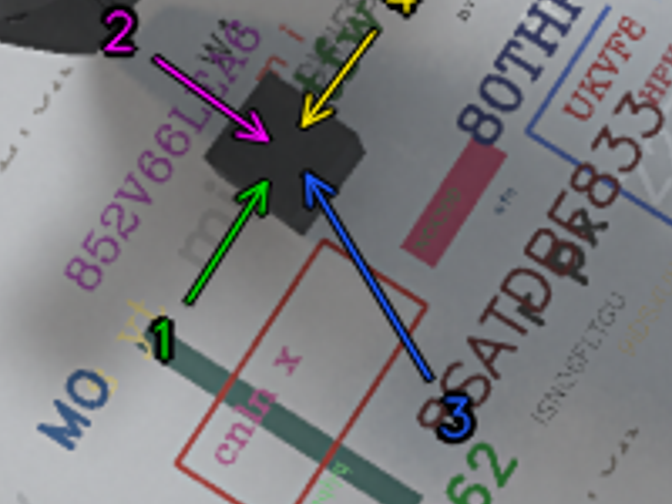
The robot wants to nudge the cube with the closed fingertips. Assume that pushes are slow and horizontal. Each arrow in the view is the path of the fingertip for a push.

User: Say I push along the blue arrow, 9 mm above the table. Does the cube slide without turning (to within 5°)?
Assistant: Yes.
